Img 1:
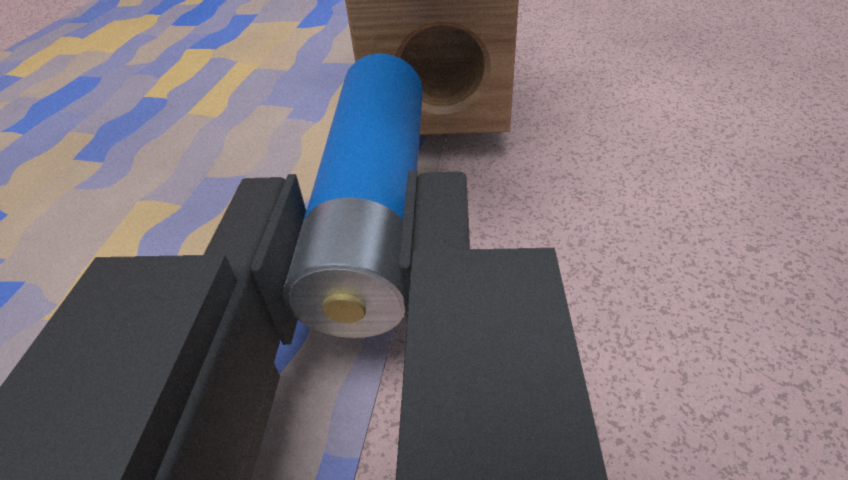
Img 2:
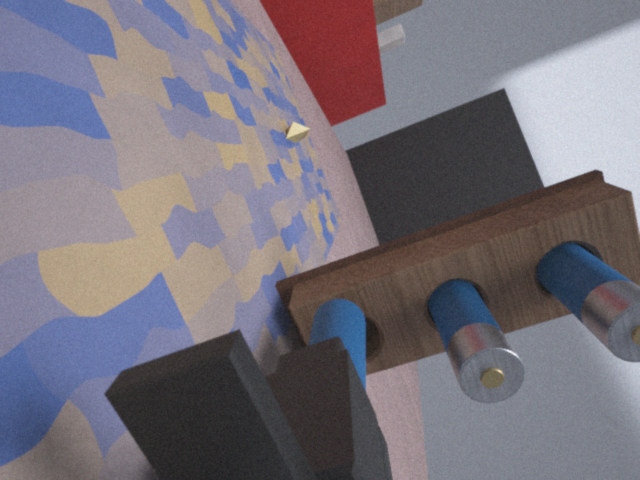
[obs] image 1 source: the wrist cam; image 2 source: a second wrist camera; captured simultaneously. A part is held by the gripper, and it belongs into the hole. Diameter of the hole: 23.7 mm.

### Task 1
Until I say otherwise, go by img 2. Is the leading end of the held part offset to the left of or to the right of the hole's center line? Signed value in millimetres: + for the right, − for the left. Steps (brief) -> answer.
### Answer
Tip at (339, 321), hole at (353, 340)
Gap along the axis ≈ 9.3 mm
Pushed straight in, it lands at (339, 310)
Its miss has a component of 13.4 px to the left
Scale that way ≈ 2.32 px/mm
Offset = 13.4 / 2.32 = 5.8 mm
Answer: -5.8
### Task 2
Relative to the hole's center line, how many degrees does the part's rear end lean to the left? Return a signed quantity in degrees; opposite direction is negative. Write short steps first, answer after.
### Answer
Tip at (339, 321)
10 mm back along its center line: (338, 334)
If it were straight, that would be at (339, 334)
The difference has a component of 1.0 px to the left
At about 2.59 px/mm, that's 1.0 / 2.59 = 0.4 mm
Its rear end leans asin(0.4 / 10) = 2° that way, so its tip points to the right
Answer: 2
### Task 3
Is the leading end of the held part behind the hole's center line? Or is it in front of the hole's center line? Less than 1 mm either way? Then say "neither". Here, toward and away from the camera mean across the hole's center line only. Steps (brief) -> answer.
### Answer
Img 2: tip at (339, 321), hole at (353, 340)
Img 1: tip at (383, 90), hole at (441, 70)
Let g be the gap along the axis, d the offset away from img 2's camera, and s the offset to the right in img 2
s ≈ -5.8 mm
In img 2 it looks -7.4 mm out along the axis: 0.53 g + 0.85 d + 0.02 s = -7.4
In img 1 it looks -15.4 mm across the axis (right is positive): 0.96 d + 0.29 s = -15.4
Solving: g = 9.2 mm, d = -14.3 mm
Answer: In front
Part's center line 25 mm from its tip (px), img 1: (373, 147)
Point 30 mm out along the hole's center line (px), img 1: (440, 129)
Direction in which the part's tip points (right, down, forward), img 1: [0.04, -0.72, 0.69]
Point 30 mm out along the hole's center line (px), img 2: (354, 383)
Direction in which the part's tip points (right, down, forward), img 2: [0.09, -0.33, 0.94]
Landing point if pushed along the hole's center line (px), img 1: (386, 74)
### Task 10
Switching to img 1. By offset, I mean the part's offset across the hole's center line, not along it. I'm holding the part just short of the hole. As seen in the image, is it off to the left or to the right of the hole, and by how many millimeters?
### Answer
To the left, 15.2 mm
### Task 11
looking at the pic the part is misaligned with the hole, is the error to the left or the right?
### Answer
to the left
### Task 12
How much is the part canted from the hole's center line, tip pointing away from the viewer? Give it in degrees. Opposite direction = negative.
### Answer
-2
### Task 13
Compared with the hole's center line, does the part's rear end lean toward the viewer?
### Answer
No
